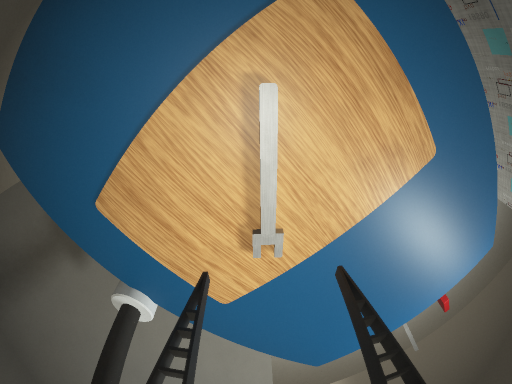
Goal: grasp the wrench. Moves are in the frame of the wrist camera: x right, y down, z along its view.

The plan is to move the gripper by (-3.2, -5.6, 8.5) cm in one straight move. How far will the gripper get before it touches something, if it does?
All the way

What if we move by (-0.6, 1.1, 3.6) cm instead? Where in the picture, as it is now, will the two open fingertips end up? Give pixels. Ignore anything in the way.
(212, 271) and (311, 267)

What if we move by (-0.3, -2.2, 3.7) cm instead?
(215, 229) and (316, 226)

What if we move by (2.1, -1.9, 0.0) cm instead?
(243, 246) and (368, 238)

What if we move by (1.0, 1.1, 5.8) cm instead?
(235, 262) and (322, 258)
